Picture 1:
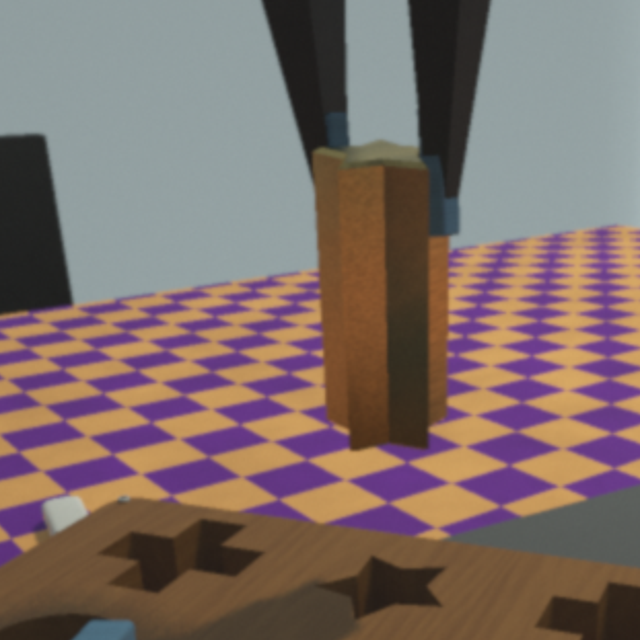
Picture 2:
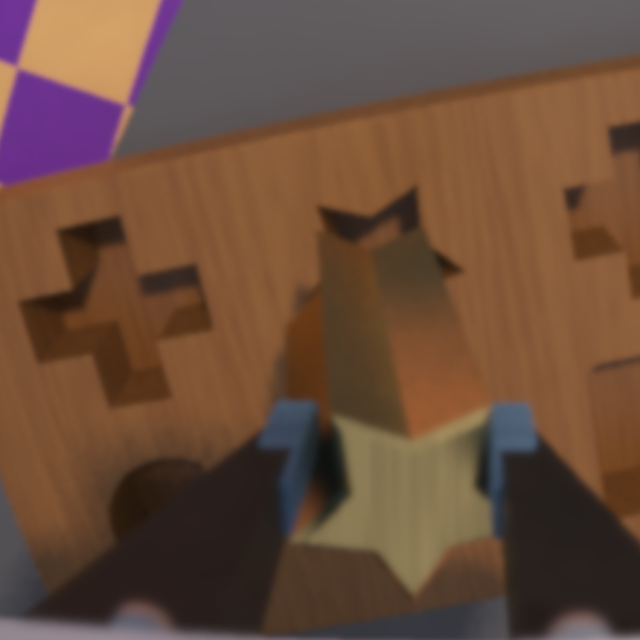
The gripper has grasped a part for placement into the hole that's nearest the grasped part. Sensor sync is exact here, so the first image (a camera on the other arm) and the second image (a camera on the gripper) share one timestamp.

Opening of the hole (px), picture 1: [386, 585]
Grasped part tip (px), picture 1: [387, 430]
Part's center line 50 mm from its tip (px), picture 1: [384, 248]
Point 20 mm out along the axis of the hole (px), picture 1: [383, 521]
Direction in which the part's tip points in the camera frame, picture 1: [-0.02, 0.86, 0.50]
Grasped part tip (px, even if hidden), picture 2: [370, 293]
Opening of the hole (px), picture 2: [380, 261]
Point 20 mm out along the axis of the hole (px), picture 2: [379, 286]
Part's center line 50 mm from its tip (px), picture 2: [395, 420]
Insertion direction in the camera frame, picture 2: [-0.07, -0.30, 0.95]
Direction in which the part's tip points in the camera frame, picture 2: [-0.16, -0.38, 0.91]
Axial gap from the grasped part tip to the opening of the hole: 44.4 mm
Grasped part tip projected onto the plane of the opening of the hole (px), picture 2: [373, 236]
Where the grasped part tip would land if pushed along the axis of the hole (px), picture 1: [394, 575]
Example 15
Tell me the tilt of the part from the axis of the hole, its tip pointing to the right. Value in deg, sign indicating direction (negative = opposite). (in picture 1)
-1
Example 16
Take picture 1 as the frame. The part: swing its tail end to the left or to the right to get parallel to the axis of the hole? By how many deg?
Left, 1 degree
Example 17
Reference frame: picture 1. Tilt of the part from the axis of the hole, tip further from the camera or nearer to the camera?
Further
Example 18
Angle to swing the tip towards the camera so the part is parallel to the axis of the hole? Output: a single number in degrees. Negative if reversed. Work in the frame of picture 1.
7
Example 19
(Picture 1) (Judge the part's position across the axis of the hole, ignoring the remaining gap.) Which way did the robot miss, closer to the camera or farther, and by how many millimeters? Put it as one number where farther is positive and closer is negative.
+5.9 mm
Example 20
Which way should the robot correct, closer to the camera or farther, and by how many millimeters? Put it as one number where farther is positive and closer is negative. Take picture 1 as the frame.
-5.9 mm
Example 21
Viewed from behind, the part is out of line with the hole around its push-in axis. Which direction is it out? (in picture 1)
Clockwise
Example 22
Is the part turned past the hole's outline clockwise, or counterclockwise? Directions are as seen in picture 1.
clockwise
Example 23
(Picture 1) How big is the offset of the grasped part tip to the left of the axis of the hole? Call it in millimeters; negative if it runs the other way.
-2.4
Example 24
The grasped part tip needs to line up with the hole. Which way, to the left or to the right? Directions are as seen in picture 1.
Left
